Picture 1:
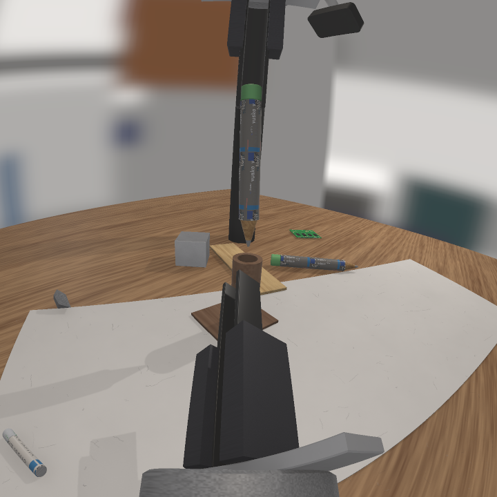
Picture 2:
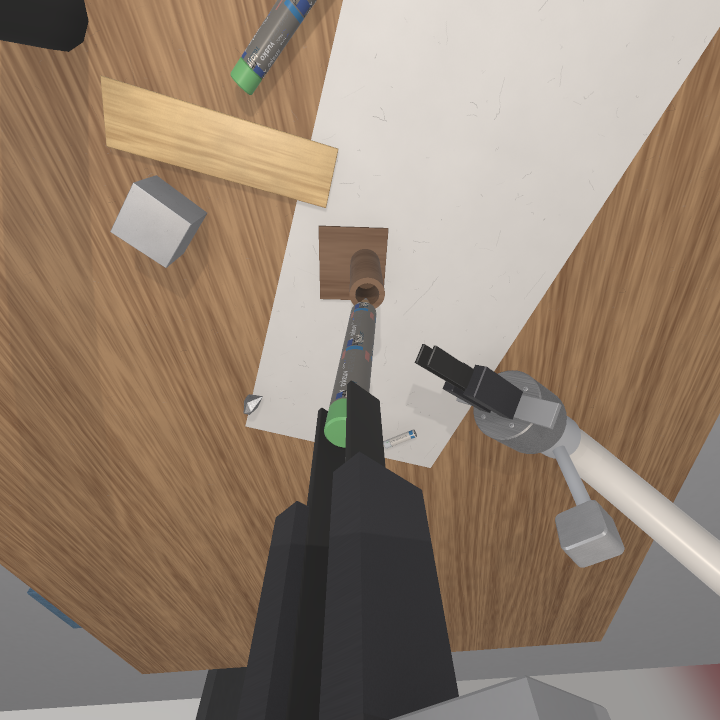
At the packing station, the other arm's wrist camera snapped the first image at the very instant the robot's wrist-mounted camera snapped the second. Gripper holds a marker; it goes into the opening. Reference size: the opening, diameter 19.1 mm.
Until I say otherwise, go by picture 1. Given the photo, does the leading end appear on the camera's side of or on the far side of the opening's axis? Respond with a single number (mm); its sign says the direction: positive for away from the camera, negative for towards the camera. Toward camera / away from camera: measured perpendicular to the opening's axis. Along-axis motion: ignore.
1.8
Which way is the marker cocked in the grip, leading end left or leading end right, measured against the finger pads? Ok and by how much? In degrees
3° right
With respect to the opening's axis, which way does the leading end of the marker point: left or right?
right
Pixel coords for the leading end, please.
(248, 246)
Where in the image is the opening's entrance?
(247, 258)
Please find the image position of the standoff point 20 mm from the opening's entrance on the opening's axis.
(249, 238)
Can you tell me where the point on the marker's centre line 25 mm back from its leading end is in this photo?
(248, 219)
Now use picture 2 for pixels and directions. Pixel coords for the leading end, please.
(365, 299)
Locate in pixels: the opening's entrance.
(367, 294)
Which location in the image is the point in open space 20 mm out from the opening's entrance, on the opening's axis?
(368, 305)
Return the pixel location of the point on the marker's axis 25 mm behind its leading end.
(363, 313)
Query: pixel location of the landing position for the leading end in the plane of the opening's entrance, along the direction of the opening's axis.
(365, 293)
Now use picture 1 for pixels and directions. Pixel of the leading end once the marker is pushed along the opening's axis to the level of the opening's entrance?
(247, 257)
